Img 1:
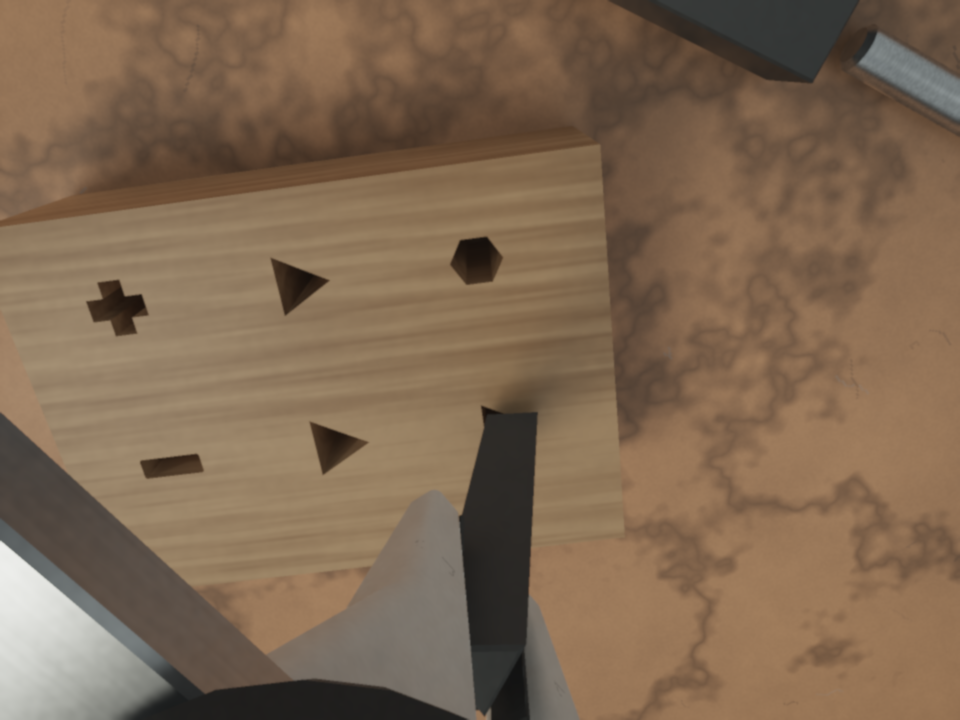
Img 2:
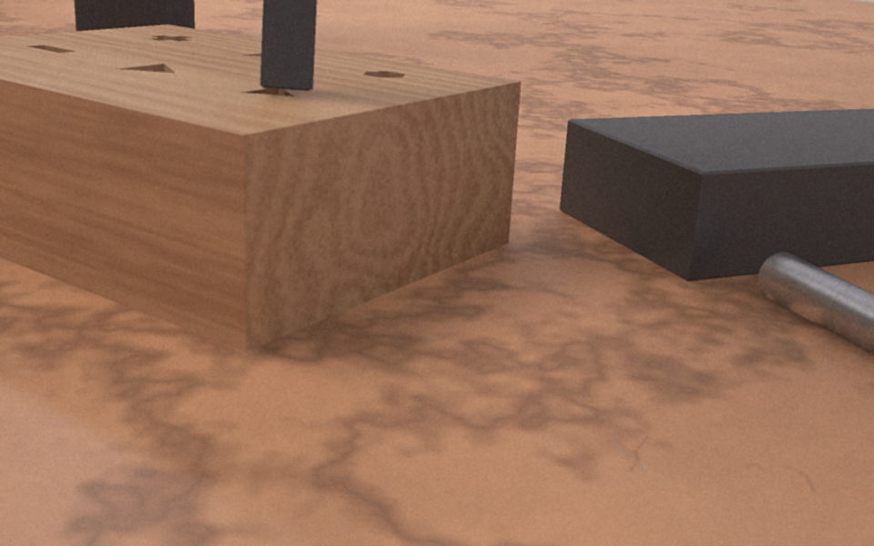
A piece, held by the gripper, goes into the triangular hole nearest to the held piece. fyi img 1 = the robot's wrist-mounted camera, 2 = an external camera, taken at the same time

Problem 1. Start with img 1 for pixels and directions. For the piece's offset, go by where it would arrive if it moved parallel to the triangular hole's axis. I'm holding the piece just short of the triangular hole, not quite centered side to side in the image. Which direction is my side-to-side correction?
Leftward.

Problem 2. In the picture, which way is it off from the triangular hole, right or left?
right

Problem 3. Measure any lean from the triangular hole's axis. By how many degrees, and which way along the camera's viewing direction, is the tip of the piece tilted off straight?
8° away from the camera

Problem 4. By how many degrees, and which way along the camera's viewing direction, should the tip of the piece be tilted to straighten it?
8° toward the camera

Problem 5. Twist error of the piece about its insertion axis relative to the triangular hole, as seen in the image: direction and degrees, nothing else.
counterclockwise 28°

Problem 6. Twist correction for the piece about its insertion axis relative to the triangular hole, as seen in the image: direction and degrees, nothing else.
clockwise 28°

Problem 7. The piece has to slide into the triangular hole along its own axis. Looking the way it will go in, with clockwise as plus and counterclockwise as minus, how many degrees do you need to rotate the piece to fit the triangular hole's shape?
+28°

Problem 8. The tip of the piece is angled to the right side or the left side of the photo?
It is angled to the right side.

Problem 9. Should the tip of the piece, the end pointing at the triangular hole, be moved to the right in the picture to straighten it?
No
